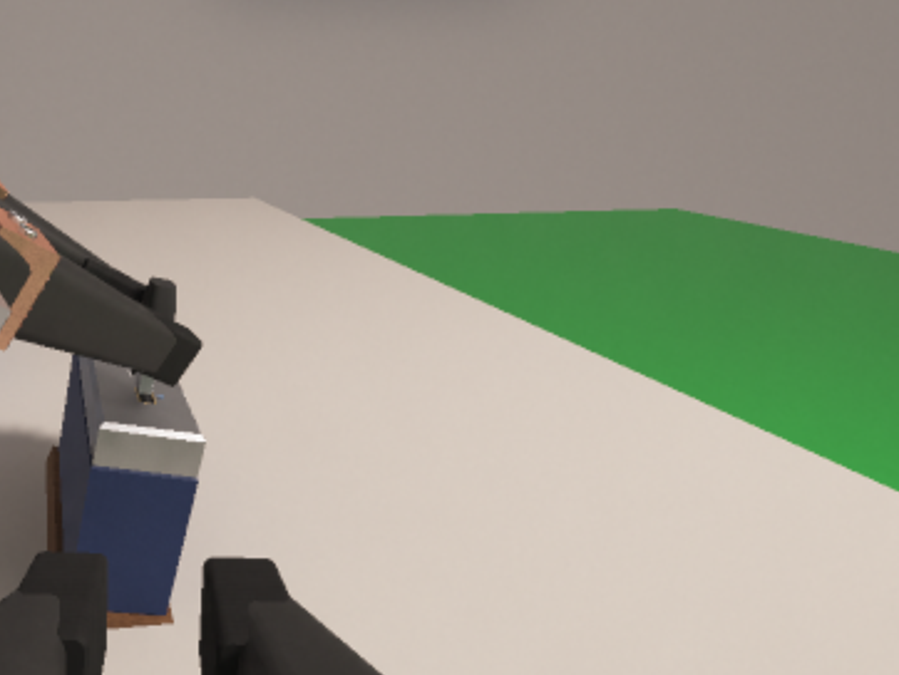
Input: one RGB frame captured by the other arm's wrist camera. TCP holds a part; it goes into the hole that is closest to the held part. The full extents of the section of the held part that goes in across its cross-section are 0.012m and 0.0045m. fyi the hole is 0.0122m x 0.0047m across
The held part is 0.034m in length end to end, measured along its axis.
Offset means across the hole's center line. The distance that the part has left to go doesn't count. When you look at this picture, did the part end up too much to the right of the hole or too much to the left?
left

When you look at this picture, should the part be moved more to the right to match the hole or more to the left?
right
